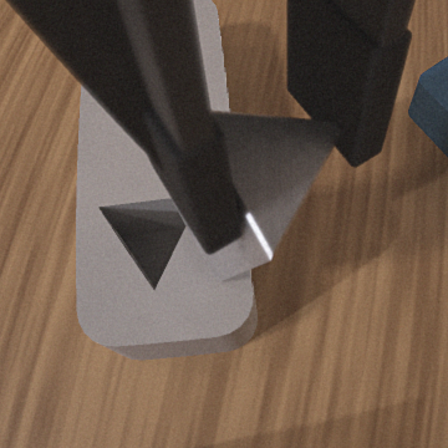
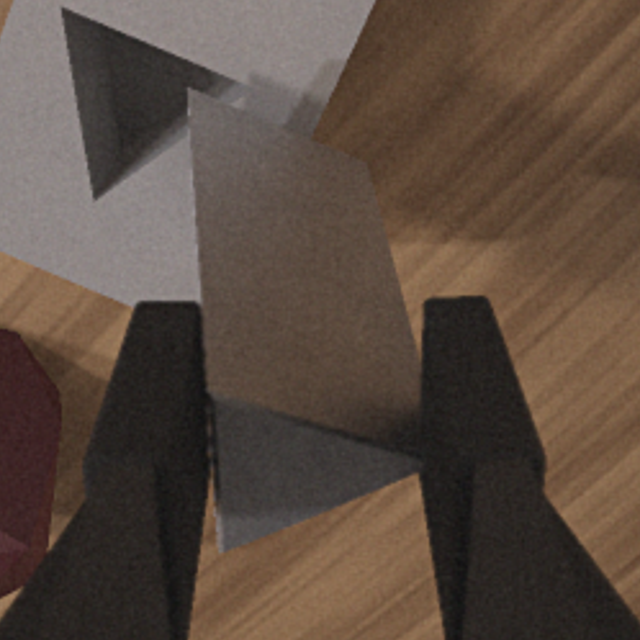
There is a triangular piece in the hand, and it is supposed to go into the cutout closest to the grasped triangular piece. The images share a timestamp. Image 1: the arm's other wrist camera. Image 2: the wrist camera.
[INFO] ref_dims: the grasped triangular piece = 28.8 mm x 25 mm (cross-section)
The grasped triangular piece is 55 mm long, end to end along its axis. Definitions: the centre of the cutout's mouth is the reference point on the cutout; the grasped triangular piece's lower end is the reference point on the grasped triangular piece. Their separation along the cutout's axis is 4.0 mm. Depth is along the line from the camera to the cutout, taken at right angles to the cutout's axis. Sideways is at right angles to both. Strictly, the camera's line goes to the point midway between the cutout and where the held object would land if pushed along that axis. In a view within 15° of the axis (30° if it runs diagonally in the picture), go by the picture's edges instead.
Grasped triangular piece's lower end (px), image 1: [217, 219]
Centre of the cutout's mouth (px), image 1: [150, 229]
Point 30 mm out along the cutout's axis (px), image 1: [121, 182]
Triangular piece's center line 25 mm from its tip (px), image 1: [236, 198]
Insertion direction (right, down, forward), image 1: [0.03, 0.49, 0.87]
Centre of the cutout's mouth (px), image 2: [134, 100]
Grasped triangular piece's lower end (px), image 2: [249, 167]
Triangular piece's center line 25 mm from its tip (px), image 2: [266, 288]
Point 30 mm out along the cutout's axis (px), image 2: [94, 171]
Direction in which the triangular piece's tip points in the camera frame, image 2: [-0.11, -0.58, 0.81]
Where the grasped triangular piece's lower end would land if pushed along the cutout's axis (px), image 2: [251, 157]
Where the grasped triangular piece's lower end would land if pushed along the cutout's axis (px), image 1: [219, 225]
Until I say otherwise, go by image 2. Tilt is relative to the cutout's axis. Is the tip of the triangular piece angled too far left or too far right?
Too far left
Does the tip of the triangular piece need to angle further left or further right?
Further right
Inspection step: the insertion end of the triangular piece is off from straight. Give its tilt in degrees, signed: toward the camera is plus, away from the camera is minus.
14°
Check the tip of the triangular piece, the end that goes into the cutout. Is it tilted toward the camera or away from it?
Toward the camera
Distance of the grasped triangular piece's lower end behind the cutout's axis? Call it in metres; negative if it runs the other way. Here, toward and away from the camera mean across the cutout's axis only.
+0.0021
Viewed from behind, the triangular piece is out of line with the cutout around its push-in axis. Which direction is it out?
Clockwise
